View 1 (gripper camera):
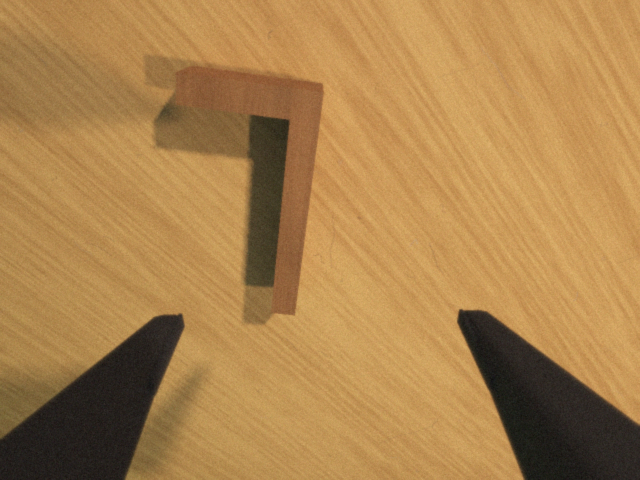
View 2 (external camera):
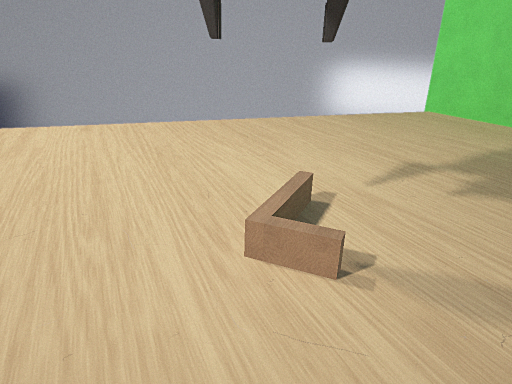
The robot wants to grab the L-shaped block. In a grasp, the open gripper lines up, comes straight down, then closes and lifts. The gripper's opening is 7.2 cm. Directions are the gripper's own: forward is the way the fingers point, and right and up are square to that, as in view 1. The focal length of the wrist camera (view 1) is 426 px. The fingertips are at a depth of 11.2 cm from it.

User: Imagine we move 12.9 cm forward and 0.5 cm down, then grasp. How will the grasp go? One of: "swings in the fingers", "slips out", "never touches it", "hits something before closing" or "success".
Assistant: success

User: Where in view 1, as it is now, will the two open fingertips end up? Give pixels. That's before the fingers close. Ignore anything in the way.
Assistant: [251, 175] and [385, 173]

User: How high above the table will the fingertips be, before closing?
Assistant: 2.0 cm
